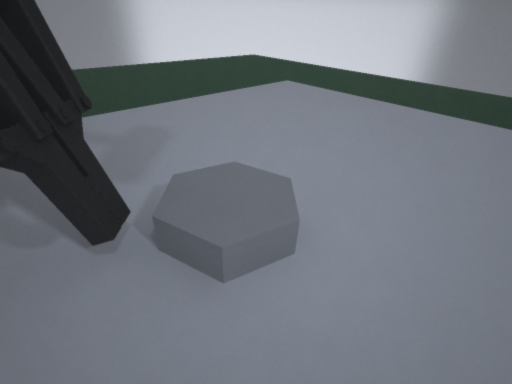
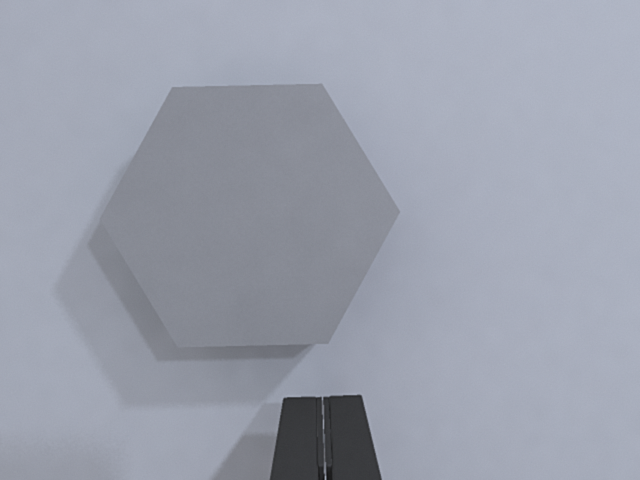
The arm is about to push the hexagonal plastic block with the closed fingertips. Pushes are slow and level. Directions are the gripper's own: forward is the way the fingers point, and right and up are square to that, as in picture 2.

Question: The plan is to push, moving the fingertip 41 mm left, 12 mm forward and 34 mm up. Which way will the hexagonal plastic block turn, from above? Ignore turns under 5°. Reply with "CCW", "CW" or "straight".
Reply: CW

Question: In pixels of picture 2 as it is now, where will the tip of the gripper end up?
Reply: (148, 269)

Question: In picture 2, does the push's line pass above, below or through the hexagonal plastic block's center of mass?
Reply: Below it

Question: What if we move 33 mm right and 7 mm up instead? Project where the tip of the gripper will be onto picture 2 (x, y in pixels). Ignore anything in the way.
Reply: (460, 385)

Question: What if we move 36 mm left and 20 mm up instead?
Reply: (166, 345)

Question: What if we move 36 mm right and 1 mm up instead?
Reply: (472, 404)

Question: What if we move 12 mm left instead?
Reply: (273, 415)
